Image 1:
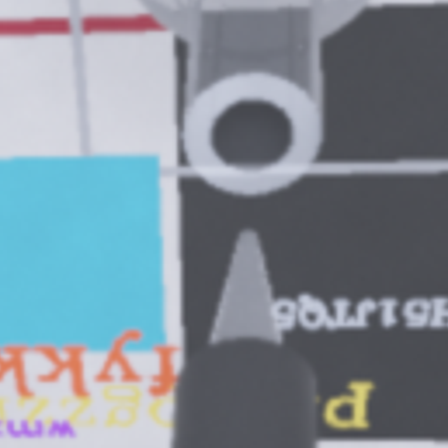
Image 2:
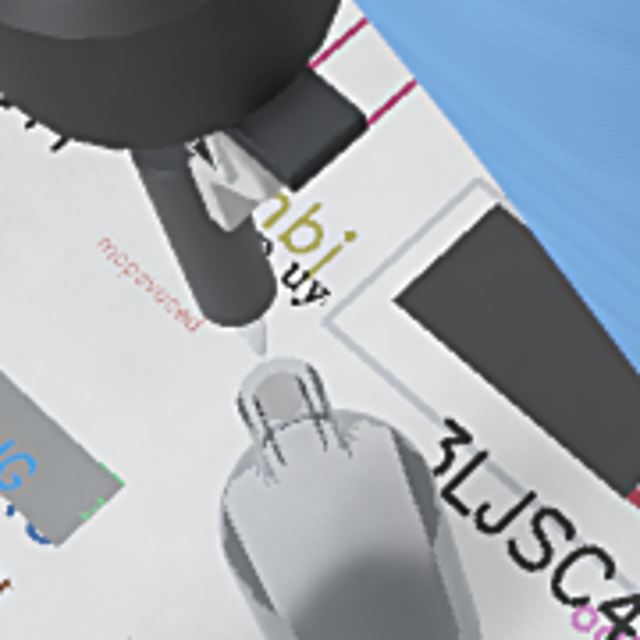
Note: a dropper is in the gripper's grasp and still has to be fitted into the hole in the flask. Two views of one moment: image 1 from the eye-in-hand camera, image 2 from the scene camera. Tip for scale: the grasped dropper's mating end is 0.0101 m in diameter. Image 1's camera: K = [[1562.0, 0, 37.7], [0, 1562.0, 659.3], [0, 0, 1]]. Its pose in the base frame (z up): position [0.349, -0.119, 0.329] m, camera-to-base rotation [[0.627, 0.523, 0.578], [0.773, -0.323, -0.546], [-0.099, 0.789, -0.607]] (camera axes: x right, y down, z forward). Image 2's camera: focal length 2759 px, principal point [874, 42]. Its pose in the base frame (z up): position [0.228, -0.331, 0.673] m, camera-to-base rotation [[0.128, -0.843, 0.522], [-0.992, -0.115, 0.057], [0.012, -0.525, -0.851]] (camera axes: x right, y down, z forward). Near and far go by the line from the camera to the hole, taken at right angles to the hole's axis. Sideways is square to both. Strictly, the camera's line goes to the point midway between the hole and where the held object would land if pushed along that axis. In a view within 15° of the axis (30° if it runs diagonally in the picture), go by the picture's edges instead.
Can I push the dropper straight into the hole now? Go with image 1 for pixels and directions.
Yes. It's lined up and straight, so guide it straight in.
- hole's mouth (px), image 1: [251, 135]
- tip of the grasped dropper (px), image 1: [248, 237]
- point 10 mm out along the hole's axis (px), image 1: [250, 182]
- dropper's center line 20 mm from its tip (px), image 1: [245, 347]
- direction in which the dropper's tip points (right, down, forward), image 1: [0.10, -0.79, 0.61]
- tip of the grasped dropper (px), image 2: [262, 352]
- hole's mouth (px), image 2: [280, 396]
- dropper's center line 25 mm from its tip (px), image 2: [238, 296]
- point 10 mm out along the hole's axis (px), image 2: [272, 375]
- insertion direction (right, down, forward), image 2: [-0.01, 0.52, 0.85]
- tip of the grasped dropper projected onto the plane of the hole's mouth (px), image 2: [280, 396]
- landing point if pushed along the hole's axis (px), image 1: [251, 135]
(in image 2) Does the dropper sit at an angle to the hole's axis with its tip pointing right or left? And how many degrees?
0.1° right
